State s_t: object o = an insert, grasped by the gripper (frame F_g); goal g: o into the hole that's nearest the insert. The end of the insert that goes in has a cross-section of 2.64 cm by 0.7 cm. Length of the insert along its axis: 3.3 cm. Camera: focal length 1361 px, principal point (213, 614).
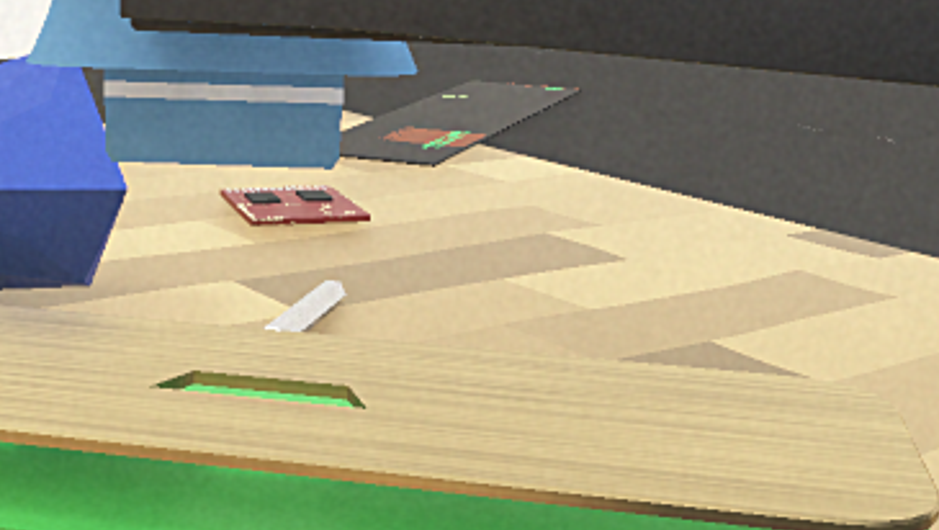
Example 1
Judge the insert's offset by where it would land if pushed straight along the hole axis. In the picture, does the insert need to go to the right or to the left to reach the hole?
It needs to go to the right.
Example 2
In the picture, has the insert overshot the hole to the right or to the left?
It has overshot to the left.
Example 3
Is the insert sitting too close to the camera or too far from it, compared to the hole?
Too far
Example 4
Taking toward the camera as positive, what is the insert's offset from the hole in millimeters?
-2 mm
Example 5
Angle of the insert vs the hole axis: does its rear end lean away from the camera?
yes
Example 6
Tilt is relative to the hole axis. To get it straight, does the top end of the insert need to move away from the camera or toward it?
Toward
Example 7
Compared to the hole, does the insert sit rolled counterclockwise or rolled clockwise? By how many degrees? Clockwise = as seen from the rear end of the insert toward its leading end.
counterclockwise, 9.4°
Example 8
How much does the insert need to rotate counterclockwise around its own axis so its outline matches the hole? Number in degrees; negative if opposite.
-9.4
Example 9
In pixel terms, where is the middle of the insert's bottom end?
(224, 161)
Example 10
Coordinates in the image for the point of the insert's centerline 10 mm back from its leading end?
(226, 68)
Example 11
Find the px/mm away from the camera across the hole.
2.7
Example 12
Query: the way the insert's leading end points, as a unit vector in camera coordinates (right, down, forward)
[-0.02, 0.90, 0.44]
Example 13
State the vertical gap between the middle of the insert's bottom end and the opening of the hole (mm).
26 mm
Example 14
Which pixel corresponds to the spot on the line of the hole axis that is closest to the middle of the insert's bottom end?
(269, 165)
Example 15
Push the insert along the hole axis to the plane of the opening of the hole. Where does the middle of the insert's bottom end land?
(221, 382)
